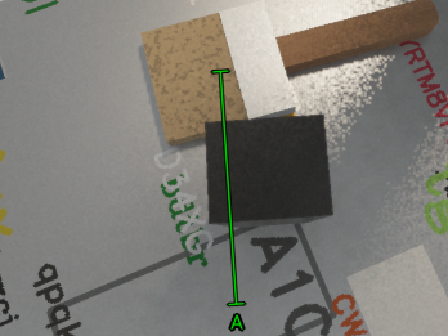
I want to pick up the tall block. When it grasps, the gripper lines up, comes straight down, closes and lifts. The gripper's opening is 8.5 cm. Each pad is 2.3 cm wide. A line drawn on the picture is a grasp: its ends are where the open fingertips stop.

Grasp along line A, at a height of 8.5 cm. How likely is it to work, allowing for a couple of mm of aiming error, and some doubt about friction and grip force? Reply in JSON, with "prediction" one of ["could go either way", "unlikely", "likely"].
{"prediction": "likely"}
